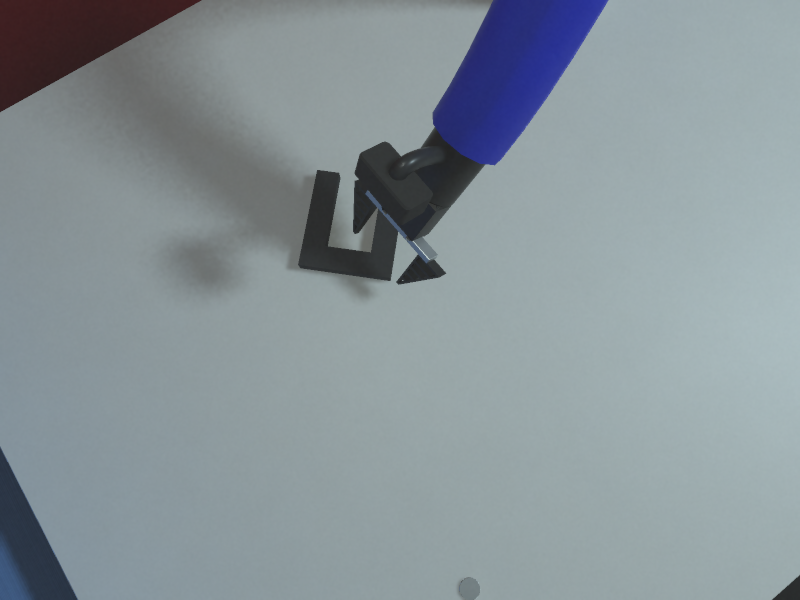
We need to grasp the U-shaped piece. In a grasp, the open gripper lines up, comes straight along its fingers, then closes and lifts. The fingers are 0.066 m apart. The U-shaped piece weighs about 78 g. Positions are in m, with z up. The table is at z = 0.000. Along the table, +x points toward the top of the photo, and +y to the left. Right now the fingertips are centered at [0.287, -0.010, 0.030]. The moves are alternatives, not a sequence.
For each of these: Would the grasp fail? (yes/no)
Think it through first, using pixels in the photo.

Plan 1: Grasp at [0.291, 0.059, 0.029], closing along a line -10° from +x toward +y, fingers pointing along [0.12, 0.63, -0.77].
Open fingertips: [303, 284] and [317, 223]
Their height above the table: 0.029 m
Way in: clear.
Between the pads: nothing. They close 0.018 m short of it.
Answer: yes

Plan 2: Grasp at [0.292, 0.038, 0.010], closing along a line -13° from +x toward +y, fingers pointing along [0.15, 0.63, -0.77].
Open fingertips: [324, 287] and [341, 230]
Their height above the table: 0.010 m
Way in: clear.
The fingers overlap it by 0.006 m from their tips.
Width at the pads: 0.025 m
Once gripped, the pads press on it about 5° from head-on.
Weight: about 78 g
Center of mass: [352, 231]
The pads can hold that.
Answer: no

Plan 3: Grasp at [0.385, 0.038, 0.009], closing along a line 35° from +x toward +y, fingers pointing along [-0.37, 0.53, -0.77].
Open fingertips: [319, 155] and [352, 201]
Their height above the table: 0.009 m
Way in: clear.
The fingers overlap it by 0.007 m from their tips.
They meet a corner or a slope.
That's too steep for friction to hold.
Answer: yes

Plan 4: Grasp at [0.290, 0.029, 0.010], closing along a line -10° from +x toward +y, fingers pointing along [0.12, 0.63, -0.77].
Open fingertips: [335, 290] and [348, 231]
Their height above the table: 0.010 m
Way in: clear.
The fingers overlap it by 0.007 m from their tips.
Width at the pads: 0.024 m
Once gripped, the pads press on it head-on.
Weight: about 78 g
Center of mass: [352, 231]
The pads can hold that.
Answer: no

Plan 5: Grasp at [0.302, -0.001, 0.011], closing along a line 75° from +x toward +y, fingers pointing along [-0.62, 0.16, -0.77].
Open fingertips: [340, 241] and [400, 256]
Their height above the table: 0.011 m
Way in: clear.
The fingers overlap it by 0.006 m from their tips.
Width at the pads: 0.024 m
Once gripped, the pads press on it head-on.
Weight: about 78 g
Center of mass: [352, 231]
The pads can hold that.
Answer: no

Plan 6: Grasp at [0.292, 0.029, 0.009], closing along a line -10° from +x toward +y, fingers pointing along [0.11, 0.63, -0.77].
Open fingertips: [335, 288] and [348, 230]
Their height above the table: 0.009 m
Way in: clear.
The fingers overlap it by 0.008 m from their tips.
Width at the pads: 0.024 m
Once gripped, the pads press on it head-on.
Weight: about 78 g
Center of mass: [352, 231]
The pads can hold that.
Answer: no
